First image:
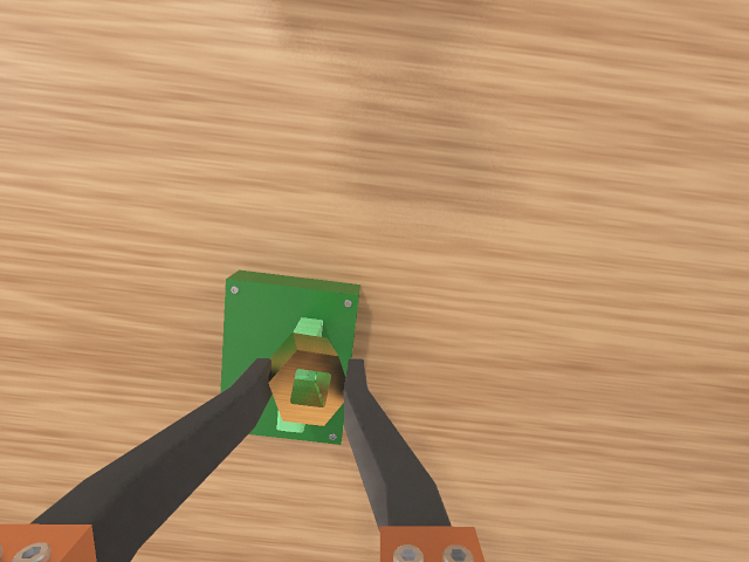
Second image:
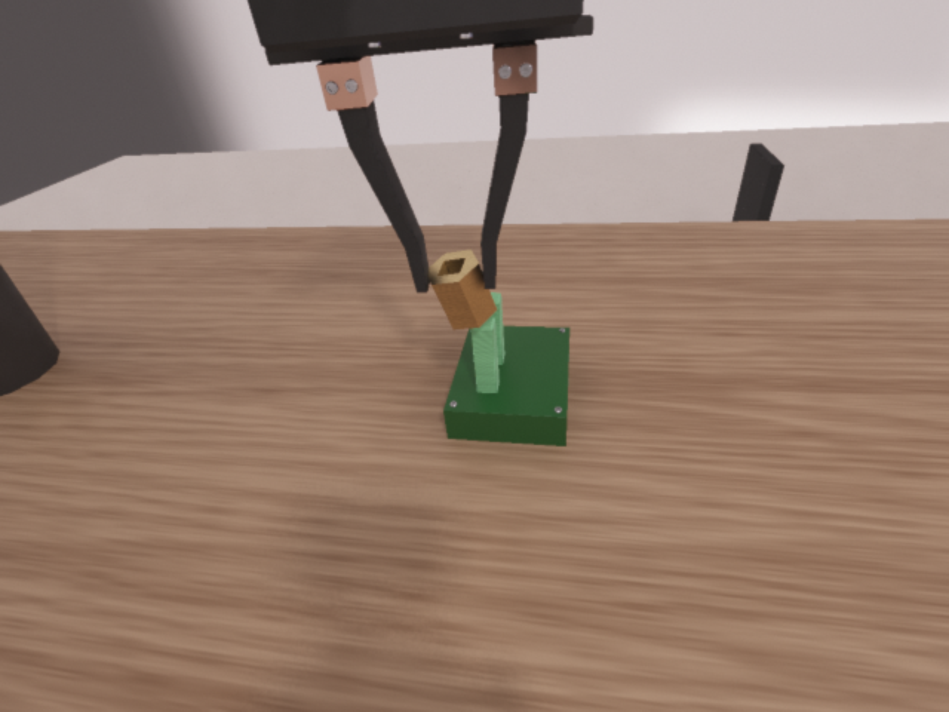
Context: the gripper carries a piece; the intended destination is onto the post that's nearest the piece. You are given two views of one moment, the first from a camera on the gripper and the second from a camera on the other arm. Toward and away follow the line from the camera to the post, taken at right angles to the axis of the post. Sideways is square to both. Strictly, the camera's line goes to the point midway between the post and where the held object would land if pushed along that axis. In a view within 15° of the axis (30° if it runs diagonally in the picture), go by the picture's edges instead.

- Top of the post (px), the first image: [295, 364]
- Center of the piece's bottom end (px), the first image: [303, 364]
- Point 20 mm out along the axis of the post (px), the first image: [286, 384]
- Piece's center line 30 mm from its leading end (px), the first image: [310, 386]
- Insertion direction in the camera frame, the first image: [0.01, -0.23, 0.97]
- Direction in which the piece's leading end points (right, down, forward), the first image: [-0.24, -0.09, 0.97]
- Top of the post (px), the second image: [483, 322]
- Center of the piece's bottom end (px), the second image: [471, 312]
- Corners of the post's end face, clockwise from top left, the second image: [475, 316], [493, 317], [490, 327], [472, 326]
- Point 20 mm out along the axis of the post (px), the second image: [480, 291]
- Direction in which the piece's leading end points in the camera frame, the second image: [0.32, 0.68, 0.66]
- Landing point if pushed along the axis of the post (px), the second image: [473, 326]
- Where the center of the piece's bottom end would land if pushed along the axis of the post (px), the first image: [307, 356]

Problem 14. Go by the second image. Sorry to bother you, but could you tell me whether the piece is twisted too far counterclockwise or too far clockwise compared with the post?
Clockwise

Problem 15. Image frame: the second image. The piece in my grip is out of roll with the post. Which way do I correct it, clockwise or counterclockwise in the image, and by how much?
Counterclockwise, by 6°.

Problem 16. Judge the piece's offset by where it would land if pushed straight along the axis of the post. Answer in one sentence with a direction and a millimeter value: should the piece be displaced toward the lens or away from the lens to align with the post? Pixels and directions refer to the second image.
It should be displaced 3.6 mm away from the lens.

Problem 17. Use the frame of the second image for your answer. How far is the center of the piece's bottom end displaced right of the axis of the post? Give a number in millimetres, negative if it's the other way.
-5.8

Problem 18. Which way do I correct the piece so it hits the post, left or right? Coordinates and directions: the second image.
right

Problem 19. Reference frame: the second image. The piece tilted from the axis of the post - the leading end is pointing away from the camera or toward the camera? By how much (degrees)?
Away, 7 deg

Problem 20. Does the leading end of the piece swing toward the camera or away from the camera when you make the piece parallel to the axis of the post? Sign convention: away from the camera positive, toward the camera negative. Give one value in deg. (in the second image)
-7
